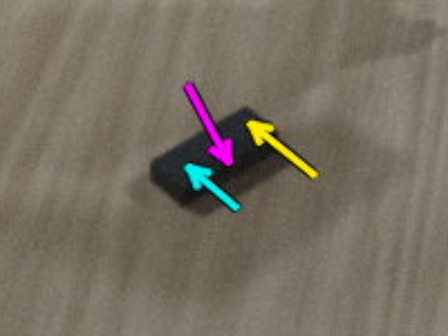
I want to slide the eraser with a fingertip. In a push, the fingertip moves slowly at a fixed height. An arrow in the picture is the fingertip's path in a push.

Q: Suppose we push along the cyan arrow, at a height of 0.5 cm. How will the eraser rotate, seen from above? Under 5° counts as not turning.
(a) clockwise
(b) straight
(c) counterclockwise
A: a
